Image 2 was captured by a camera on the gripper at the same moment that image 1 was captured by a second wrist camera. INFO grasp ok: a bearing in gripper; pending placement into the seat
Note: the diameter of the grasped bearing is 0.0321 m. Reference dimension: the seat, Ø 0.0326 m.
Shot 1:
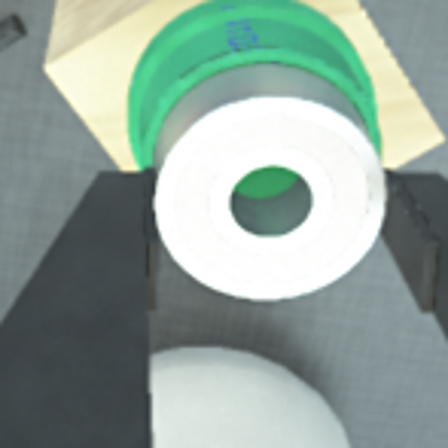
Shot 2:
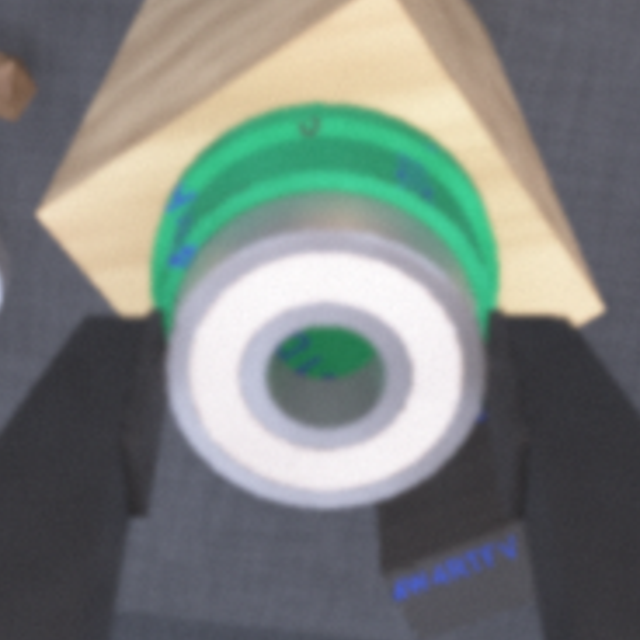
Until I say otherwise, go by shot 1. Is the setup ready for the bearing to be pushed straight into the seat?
Yes. It's lined up and straight, so slide it straight in.
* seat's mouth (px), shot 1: (261, 160)
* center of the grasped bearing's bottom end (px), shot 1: (261, 162)
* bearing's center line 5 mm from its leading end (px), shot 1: (266, 182)
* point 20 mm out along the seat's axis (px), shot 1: (283, 249)
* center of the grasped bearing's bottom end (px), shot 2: (325, 330)
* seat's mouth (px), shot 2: (324, 330)
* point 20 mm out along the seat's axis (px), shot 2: (325, 436)
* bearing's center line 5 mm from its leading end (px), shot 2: (325, 354)
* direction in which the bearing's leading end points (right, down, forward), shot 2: [0.00, -0.42, 0.91]
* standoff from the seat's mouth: 0.2 mm
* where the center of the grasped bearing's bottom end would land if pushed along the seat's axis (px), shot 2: (325, 329)
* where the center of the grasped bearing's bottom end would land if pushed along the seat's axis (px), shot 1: (261, 161)
